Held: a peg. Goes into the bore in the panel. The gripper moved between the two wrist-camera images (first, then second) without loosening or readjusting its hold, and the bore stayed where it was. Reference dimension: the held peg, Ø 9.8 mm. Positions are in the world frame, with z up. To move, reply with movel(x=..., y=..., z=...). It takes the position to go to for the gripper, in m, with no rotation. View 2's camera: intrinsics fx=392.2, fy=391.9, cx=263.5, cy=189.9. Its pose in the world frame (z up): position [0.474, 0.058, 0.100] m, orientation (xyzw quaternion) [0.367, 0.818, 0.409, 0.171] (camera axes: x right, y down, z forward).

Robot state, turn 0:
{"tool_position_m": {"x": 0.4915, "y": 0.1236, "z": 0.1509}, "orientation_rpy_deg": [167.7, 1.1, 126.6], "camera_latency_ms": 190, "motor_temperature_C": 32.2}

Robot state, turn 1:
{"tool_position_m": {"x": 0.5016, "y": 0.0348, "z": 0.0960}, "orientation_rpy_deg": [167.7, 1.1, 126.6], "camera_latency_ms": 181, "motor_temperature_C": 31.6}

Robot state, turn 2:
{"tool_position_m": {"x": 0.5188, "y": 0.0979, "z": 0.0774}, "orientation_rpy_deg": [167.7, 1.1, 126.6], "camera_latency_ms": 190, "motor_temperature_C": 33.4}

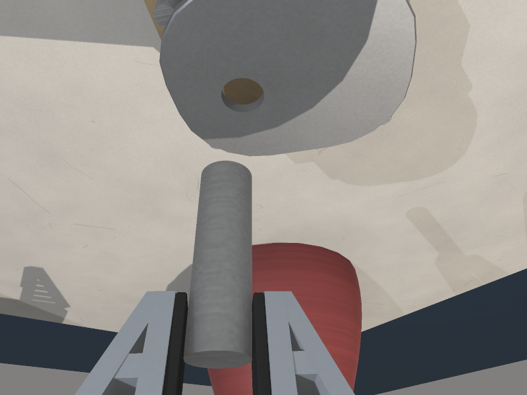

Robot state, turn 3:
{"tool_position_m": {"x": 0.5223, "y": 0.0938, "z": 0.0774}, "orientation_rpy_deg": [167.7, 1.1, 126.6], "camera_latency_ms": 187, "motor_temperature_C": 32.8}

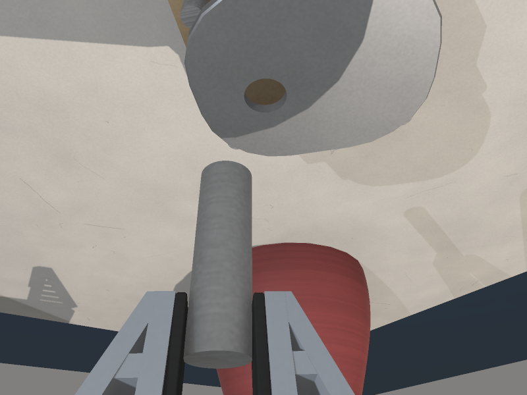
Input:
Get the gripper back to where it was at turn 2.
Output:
movel(x=0.5188, y=0.0979, z=0.0774)

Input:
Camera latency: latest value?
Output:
187 ms

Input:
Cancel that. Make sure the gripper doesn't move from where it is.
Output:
movel(x=0.5223, y=0.0938, z=0.0774)
